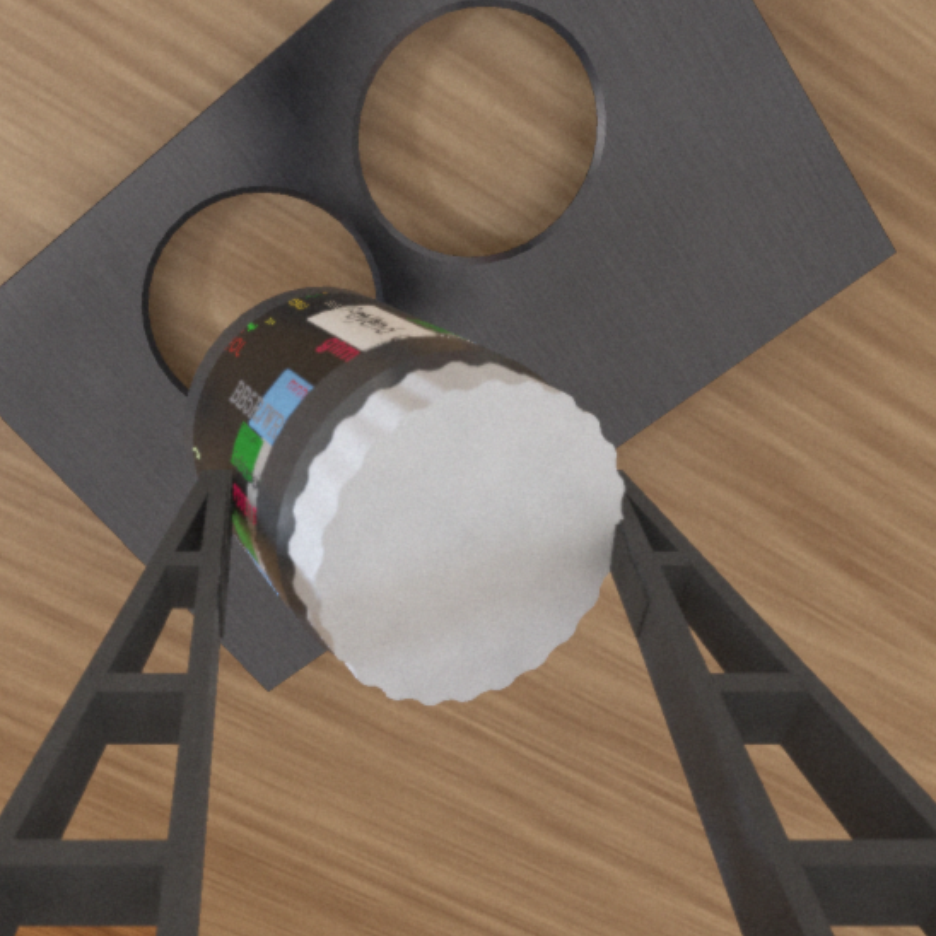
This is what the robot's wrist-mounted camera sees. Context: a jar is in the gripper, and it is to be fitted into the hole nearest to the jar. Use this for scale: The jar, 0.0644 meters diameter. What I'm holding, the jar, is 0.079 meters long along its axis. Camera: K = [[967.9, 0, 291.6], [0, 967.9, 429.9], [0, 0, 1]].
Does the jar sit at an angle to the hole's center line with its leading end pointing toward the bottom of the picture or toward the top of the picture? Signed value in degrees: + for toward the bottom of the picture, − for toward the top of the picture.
1

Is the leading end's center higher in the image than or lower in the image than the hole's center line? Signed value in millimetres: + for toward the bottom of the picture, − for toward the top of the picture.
14.2

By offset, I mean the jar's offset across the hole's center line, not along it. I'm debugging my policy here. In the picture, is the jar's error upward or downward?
Downward

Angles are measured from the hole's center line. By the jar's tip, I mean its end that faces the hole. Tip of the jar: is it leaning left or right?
Left.

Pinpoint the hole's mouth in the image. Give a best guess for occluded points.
(262, 309)

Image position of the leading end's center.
(309, 415)

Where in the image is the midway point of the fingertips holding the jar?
(411, 487)

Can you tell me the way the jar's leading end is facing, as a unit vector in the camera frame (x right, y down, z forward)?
[-0.36, -0.31, 0.88]

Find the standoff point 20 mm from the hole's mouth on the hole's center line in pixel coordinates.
(263, 326)

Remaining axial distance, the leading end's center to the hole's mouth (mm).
Unclear when looking along the axis: about 33 to 62 mm. A side view would settle it.

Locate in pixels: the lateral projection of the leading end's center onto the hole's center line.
(263, 359)

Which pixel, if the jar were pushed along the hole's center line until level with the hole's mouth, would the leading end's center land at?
(300, 356)
